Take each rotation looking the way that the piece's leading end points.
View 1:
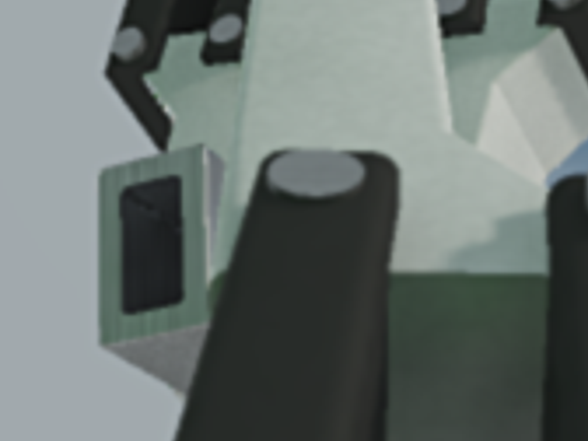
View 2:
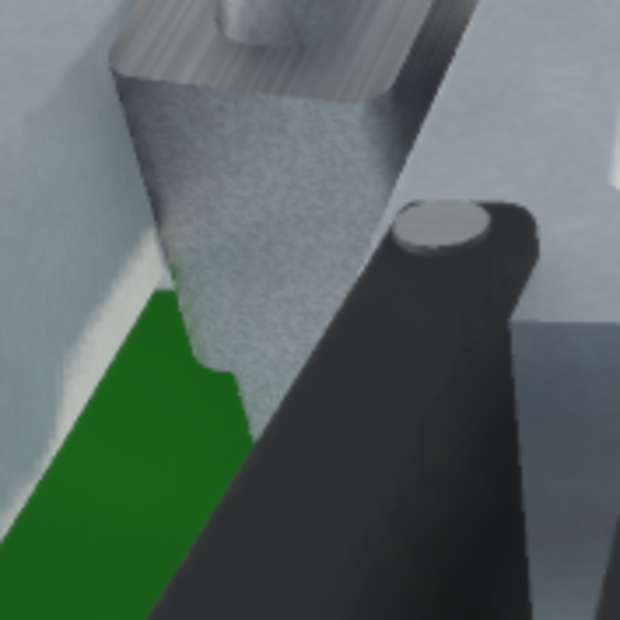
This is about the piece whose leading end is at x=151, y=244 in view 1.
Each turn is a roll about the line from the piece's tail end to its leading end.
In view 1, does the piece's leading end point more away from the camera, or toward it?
toward
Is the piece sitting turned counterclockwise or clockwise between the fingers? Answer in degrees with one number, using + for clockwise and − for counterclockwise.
8
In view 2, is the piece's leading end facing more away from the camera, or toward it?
away
